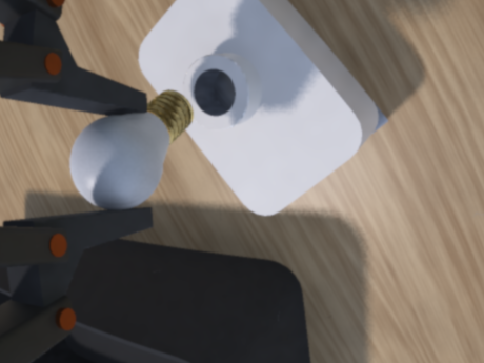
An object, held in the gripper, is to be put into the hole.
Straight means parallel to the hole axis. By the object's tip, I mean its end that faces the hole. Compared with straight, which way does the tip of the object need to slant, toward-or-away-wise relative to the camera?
Away from the camera
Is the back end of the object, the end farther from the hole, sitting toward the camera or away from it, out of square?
Away from it
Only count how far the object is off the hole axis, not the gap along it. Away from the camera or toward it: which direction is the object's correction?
Toward the camera.
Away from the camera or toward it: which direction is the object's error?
Away from the camera.
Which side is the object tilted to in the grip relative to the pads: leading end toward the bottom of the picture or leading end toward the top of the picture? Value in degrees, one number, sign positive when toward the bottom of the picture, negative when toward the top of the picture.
-35
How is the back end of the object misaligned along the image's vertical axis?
Tilted down
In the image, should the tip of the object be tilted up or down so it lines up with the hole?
down
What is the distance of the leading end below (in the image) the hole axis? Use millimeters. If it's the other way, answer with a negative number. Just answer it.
2.1
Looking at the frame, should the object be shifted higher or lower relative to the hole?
Higher
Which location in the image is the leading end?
(176, 108)
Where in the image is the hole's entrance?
(214, 92)
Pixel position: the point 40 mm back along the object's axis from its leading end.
(92, 185)
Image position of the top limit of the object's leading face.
(166, 89)
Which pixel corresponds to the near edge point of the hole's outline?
(234, 87)
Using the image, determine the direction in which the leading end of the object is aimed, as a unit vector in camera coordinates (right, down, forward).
[0.38, -0.58, 0.72]
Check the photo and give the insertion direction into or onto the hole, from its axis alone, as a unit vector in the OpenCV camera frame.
[0.36, -0.27, 0.89]
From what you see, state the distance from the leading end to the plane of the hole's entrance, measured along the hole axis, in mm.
11.3 mm
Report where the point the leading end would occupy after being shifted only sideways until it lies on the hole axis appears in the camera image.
(195, 96)
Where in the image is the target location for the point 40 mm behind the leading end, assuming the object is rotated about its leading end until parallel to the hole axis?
(84, 133)
